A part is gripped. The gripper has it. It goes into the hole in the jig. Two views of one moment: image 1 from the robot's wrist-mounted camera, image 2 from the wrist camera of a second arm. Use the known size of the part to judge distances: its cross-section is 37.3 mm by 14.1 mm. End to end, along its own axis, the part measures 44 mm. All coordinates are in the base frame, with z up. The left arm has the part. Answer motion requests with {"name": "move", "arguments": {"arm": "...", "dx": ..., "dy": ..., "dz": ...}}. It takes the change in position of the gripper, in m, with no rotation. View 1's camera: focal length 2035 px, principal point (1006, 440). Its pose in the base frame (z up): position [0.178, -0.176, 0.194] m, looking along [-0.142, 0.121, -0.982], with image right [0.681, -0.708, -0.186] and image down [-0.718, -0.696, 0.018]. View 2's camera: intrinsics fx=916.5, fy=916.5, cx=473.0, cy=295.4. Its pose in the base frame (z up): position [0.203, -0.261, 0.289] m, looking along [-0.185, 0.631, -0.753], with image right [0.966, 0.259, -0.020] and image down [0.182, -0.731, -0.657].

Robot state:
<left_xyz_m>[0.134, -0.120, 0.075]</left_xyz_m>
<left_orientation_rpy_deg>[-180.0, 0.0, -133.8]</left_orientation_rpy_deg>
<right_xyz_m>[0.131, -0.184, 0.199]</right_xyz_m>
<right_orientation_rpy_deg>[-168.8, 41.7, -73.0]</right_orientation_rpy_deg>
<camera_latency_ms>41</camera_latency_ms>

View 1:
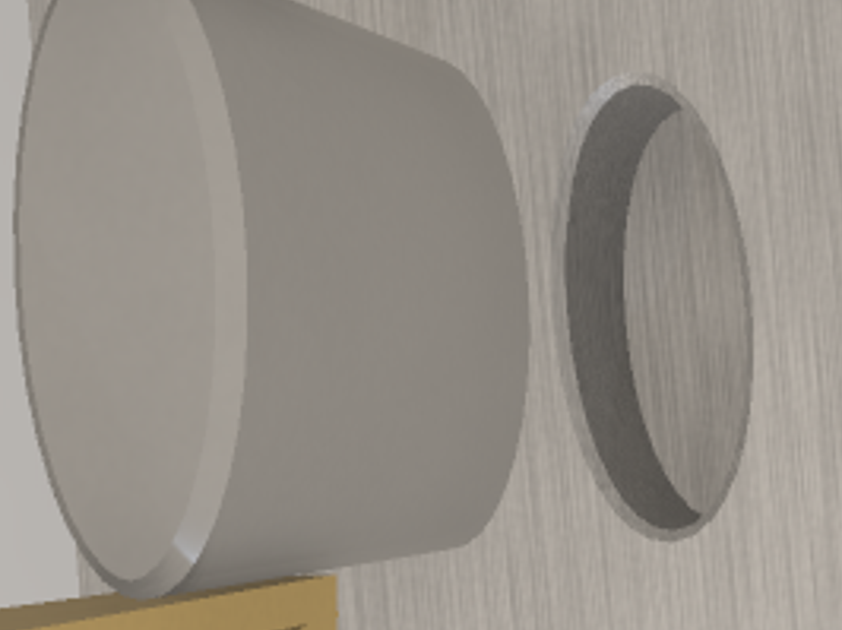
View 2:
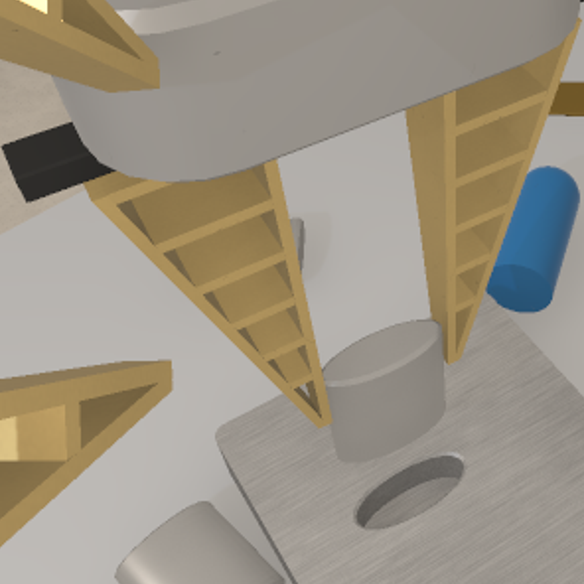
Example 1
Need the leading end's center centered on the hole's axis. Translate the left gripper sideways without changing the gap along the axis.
{"name": "move", "arguments": {"arm": "left", "dx": 0.005, "dy": -0.004, "dz": 0.000}}
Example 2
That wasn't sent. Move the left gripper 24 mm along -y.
{"name": "move", "arguments": {"arm": "left", "dx": 0.000, "dy": -0.024, "dz": 0.000}}
